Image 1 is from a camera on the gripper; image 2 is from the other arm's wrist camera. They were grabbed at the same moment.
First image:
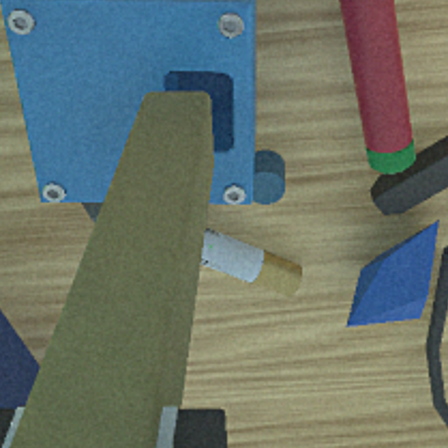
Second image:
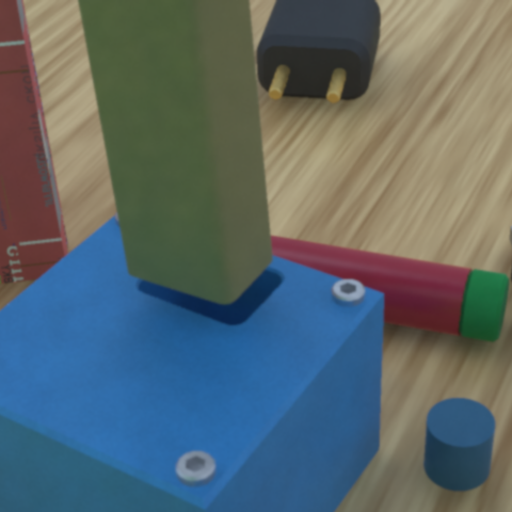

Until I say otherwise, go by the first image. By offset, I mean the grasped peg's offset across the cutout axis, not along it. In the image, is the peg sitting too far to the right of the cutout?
No
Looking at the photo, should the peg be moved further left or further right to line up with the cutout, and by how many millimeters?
Further right, 4 mm
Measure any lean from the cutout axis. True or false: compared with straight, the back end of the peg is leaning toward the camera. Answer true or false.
true
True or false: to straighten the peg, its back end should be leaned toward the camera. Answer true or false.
false
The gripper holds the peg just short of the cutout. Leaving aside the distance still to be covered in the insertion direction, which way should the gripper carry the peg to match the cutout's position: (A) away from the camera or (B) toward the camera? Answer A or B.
B
